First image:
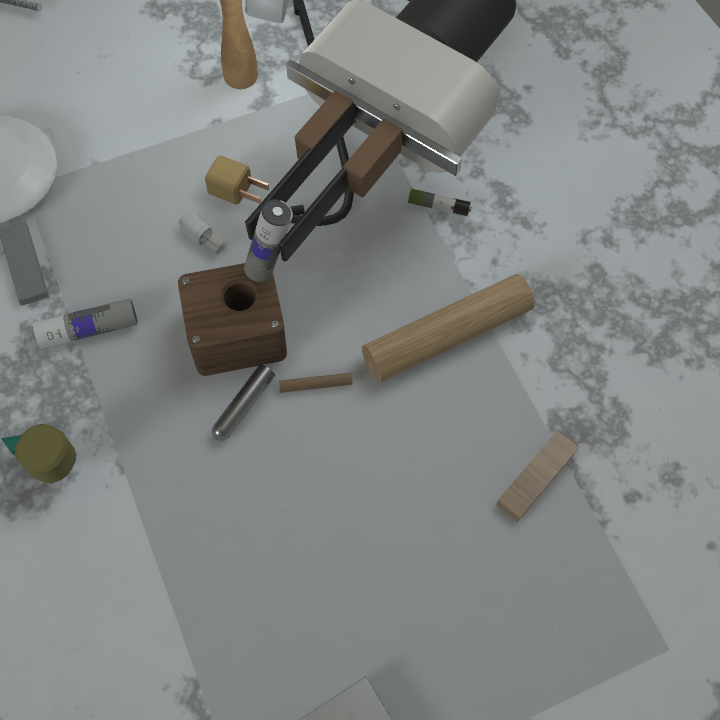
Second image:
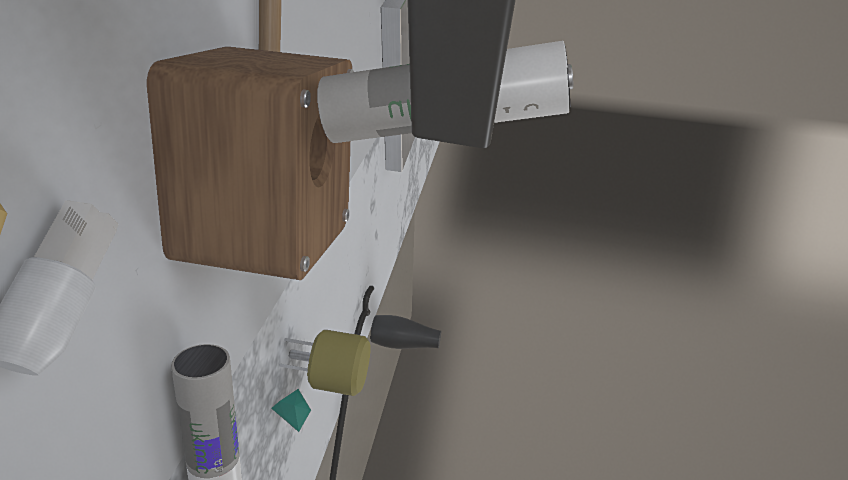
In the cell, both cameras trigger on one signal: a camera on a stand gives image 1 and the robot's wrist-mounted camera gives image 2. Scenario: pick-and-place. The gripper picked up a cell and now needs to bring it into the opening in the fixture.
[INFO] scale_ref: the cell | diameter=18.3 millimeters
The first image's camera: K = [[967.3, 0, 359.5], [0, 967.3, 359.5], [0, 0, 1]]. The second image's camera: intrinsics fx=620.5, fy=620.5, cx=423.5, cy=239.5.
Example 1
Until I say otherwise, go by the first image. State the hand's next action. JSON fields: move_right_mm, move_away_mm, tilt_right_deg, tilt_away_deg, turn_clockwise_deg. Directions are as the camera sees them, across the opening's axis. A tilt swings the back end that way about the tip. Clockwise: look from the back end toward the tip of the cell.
{"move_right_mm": -14.5, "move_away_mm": -13.2, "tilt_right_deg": -14, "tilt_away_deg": 2, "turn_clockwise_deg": 0}
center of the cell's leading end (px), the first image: (258, 269)
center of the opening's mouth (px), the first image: (239, 295)
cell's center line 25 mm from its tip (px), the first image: (265, 248)
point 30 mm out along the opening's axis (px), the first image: (234, 271)
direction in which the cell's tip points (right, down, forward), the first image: [-0.26, 0.43, 0.87]
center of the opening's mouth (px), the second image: (322, 148)
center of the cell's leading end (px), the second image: (328, 110)
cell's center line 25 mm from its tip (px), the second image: (416, 98)
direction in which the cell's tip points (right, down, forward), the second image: [-0.98, 0.09, 0.19]
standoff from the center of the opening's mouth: 5.7 mm
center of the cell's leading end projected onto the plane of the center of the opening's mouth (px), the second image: (308, 107)
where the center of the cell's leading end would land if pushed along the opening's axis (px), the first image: (259, 274)
